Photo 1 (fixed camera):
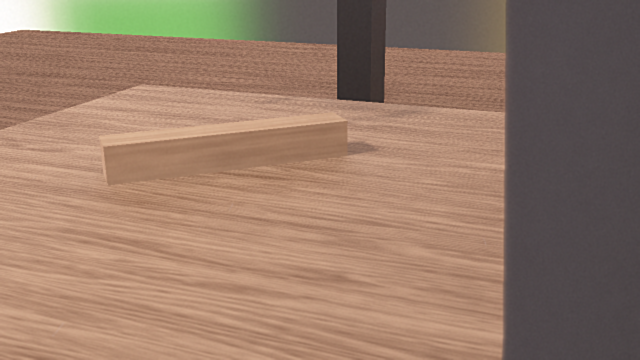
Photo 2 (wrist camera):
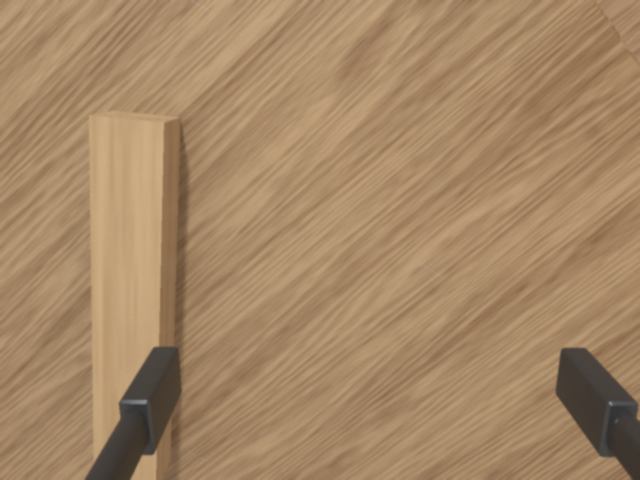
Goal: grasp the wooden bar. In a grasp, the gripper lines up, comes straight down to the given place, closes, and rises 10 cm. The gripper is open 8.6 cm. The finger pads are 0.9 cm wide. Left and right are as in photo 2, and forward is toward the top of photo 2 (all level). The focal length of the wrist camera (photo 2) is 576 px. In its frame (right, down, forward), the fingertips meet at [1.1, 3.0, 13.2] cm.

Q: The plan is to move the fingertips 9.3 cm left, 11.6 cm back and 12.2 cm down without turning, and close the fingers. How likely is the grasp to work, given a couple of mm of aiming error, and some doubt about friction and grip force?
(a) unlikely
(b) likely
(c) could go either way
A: b
